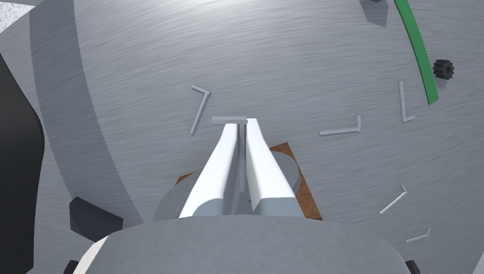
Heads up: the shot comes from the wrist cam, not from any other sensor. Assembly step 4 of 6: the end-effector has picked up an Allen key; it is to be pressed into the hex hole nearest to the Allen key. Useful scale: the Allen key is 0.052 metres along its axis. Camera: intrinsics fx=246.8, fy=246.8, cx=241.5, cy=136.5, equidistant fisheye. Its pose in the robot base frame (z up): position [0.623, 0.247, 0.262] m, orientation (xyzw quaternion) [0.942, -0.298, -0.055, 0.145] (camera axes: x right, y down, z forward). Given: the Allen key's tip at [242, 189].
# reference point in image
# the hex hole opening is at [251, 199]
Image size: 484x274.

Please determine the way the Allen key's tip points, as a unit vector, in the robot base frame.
[-0.58, -0.81, -0.10]

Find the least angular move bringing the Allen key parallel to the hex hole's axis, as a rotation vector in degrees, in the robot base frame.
[-6, 2, 20]

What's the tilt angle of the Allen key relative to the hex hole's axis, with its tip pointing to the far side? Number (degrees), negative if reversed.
10

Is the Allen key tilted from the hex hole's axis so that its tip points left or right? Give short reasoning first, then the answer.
Tip at [242, 189]
50 mm back along its center line: [242, 120]
If it were straight, that would be at [214, 122]
The difference has a component of 25.8 px right
At about 1.66 px/mm, that's 25.8 / 1.66 = 15.5 mm
Its tail end leans asin(15.5 / 50) = 18° that way, so its tip points left
=> Left

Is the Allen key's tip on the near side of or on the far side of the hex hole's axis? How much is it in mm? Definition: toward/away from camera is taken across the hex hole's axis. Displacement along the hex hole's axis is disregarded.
Near side, 4.1 mm

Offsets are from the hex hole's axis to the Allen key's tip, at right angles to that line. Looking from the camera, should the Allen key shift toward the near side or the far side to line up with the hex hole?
Far side

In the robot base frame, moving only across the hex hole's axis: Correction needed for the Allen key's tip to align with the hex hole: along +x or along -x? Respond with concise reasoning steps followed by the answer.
Move right ≈ 3.4 mm, along [0.94, -0.26, -0.20]
Move to the far side ≈ 4.1 mm, along [-0.19, 0.05, -0.98]
x: 3.4 × 0.94 + 4.1 × -0.19 = 2.4 mm
=> +x

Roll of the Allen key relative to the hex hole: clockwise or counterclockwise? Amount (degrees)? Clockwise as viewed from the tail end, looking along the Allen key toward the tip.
Can't tell exactly from this view: probably between 28° clockwise and 31° counterclockwise. A closer look or another angle would help.

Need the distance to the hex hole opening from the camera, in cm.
17.9 cm

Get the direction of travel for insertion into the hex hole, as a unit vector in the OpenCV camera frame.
[0.34, 0.90, 0.28]

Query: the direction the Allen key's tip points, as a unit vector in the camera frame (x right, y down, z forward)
[0.00, 0.92, 0.40]

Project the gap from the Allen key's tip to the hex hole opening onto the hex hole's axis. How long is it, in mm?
12.5 mm

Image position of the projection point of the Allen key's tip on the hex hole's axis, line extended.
[245, 185]

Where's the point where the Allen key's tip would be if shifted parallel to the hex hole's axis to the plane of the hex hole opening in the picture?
[248, 204]
